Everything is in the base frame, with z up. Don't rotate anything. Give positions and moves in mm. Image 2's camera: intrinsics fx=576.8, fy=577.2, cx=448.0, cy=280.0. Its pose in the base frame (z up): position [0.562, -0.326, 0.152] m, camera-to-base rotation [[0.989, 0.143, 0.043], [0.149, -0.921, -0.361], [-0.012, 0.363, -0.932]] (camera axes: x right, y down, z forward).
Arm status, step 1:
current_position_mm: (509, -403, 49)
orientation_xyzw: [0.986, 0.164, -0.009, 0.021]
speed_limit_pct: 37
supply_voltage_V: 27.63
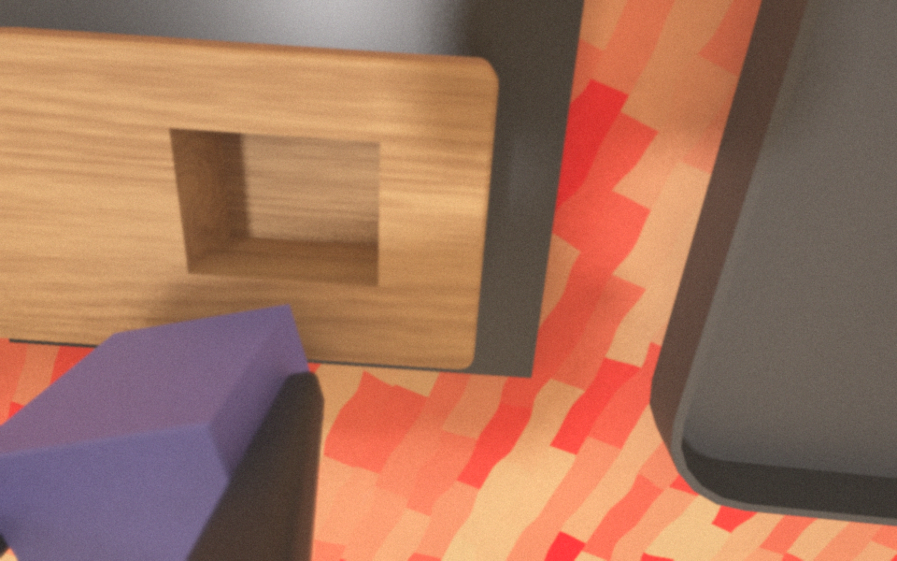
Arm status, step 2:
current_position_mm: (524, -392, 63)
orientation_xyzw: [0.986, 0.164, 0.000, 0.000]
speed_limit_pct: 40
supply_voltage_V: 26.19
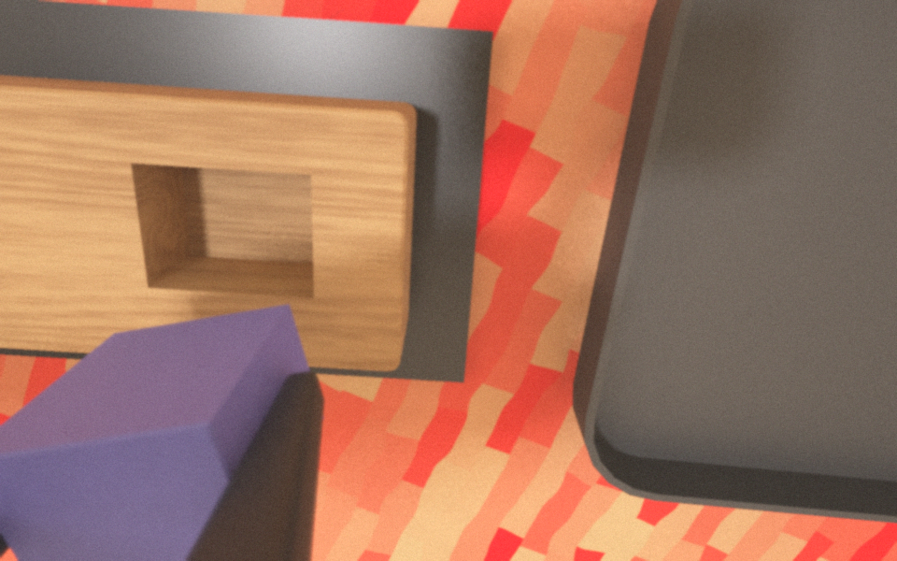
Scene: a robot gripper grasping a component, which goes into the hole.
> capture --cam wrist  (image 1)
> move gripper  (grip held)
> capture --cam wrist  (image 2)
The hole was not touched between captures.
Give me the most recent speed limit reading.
40%
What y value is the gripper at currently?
-392
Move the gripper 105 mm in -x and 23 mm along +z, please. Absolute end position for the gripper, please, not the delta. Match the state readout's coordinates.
(419, -392, 86)
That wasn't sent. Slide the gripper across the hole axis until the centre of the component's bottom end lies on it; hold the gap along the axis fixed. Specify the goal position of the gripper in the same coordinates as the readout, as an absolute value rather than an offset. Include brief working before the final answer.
Now at (524, -392, 63)
Move by (-7, 23, 0)
x: 524 - 7 = 517
y: -392 + 23 = -369
z: 63 + 0 = 63
Answer: (517, -369, 63)
